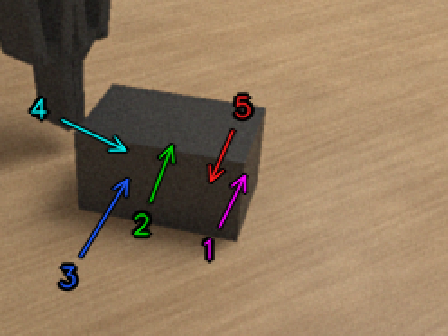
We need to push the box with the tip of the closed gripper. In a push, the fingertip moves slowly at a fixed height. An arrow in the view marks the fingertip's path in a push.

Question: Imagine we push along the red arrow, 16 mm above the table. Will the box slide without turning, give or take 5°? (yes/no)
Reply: no

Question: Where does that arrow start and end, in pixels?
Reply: From (232, 130) to (210, 181)
